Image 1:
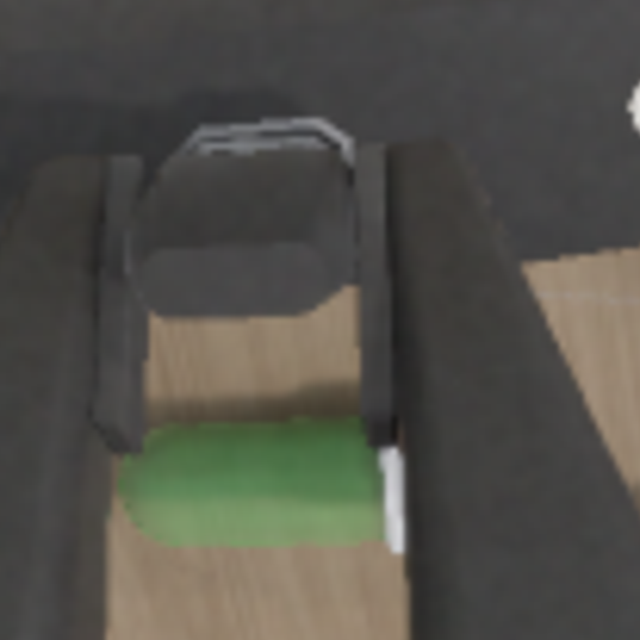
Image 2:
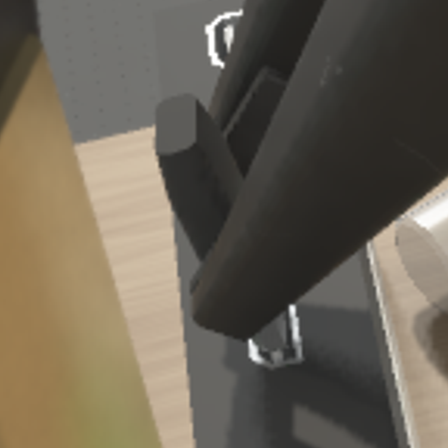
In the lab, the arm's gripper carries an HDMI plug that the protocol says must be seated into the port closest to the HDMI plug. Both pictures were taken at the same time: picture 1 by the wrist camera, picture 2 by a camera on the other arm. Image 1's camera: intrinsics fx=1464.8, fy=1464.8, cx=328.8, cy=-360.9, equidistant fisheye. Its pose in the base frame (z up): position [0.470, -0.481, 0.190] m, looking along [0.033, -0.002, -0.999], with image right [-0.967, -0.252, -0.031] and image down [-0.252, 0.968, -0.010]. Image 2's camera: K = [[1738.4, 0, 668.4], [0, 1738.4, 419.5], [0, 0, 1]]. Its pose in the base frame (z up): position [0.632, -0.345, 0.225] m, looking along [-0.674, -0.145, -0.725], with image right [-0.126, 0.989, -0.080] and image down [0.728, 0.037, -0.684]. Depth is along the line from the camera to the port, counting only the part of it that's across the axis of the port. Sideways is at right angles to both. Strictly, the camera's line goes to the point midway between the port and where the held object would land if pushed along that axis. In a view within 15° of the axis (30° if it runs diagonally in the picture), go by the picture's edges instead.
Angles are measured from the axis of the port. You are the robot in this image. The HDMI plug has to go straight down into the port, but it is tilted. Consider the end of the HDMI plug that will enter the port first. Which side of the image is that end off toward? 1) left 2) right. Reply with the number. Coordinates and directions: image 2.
2

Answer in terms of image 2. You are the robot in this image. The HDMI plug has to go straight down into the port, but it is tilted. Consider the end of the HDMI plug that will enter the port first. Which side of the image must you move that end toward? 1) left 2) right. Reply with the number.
1

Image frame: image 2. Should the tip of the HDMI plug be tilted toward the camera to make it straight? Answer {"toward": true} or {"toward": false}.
{"toward": false}

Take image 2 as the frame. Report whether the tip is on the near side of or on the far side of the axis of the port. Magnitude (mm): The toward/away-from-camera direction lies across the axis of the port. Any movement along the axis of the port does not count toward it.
0.0 mm

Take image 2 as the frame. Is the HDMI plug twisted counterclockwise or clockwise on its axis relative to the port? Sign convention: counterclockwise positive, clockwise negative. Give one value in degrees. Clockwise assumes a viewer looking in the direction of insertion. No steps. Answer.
-3

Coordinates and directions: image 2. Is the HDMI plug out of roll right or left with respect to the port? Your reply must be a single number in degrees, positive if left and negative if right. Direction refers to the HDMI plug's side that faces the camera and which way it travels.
3

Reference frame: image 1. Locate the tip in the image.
(261, 163)

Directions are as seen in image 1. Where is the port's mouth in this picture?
(262, 158)

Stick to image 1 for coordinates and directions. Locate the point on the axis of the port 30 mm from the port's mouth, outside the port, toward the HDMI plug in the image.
(230, 296)

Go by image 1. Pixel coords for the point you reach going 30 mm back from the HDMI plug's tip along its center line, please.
(236, 265)

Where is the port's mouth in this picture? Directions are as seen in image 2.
(272, 327)

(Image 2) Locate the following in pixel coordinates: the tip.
(269, 320)

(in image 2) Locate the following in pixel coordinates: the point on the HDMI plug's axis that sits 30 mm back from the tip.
(187, 147)

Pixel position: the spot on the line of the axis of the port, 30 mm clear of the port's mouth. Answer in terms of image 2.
(213, 155)

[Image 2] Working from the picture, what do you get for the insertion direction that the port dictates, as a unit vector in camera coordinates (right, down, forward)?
[0.08, 0.68, 0.72]

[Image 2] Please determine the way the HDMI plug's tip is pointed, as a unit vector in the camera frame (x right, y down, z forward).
[0.18, 0.68, 0.71]

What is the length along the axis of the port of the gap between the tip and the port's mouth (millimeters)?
1.4 mm

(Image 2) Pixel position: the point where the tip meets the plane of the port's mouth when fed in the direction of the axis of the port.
(272, 327)

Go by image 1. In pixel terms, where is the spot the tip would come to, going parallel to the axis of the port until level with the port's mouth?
(262, 158)
